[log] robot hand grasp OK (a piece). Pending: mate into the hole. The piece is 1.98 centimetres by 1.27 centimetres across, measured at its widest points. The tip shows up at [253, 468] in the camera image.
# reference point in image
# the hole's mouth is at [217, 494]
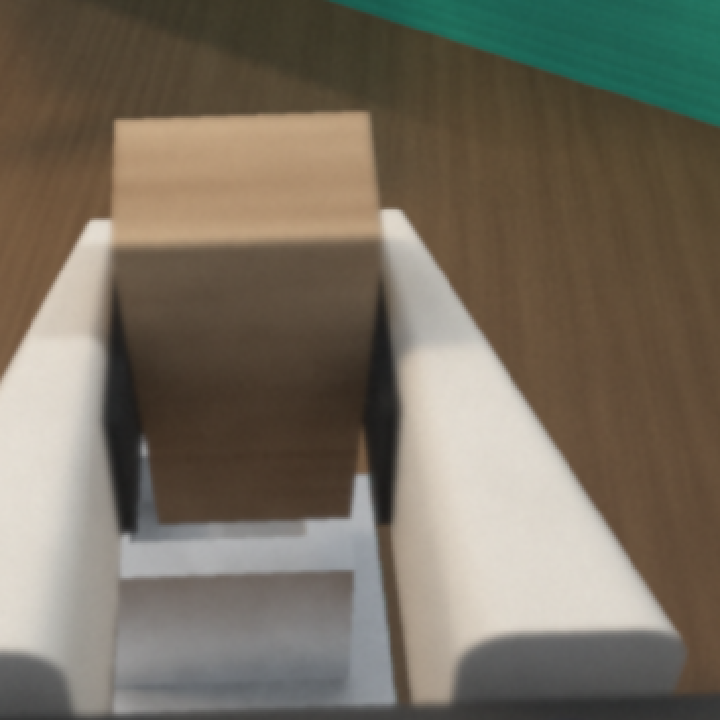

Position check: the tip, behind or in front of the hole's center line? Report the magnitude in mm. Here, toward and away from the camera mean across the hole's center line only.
In front, 9.7 mm
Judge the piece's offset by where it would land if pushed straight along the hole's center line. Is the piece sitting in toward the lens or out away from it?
in
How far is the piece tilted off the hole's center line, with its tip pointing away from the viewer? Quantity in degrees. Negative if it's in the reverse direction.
14
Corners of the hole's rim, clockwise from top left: [134, 456], [300, 450], [307, 536], [129, 542]
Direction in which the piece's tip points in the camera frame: [0.02, 0.55, 0.83]
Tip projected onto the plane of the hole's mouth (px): [256, 558]
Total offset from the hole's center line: 10.6 mm
